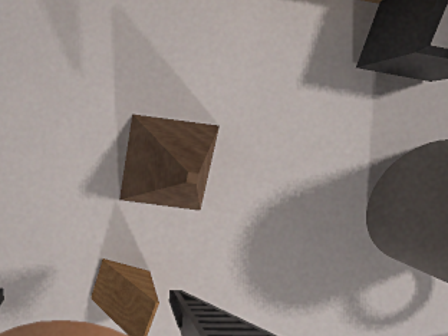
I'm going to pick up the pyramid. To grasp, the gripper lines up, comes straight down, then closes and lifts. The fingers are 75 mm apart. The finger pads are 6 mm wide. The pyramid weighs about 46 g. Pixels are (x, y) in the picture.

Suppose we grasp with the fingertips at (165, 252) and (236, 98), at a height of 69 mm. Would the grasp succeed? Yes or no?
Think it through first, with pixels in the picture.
Way in: clear.
Between the pads: nothing. They close 2 mm short of it.
Answer: No
